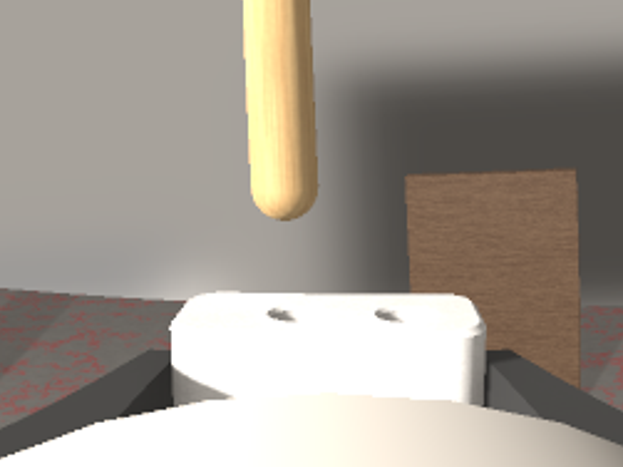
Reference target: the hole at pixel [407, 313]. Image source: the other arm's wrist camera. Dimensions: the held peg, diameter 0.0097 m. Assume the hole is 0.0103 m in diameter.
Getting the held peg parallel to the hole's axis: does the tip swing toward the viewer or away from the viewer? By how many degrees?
0°

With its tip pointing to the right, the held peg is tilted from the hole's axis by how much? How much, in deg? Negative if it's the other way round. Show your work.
Tip at (286, 219)
30 mm back along its center line: (276, 12)
If it were straight, that would be at (286, 12)
The difference has a component of 9.0 px to the left
At about 6.91 px/mm, that's 9.0 / 6.91 = 1.3 mm
Its tail end leans asin(1.3 / 30) = 2° that way, so its tip points to the right
Answer: 2

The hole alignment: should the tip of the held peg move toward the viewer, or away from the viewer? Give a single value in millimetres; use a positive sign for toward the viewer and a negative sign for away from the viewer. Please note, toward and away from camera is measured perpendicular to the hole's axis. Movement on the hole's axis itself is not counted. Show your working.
Tip at (286, 219), hole at (407, 313)
Gap along the axis ≈ 21.4 mm
Pushed straight in, it lands at (287, 359)
Its miss has a component of 46.0 px toward the viewer
Scale that way ≈ 1.72 px/mm
Offset = 46.0 / 1.72 = 26.7 mm
Answer: -26.7

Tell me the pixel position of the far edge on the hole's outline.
(405, 306)

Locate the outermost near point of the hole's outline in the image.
(409, 321)

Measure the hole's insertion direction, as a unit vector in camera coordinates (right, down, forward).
[0.00, 1.00, -0.02]
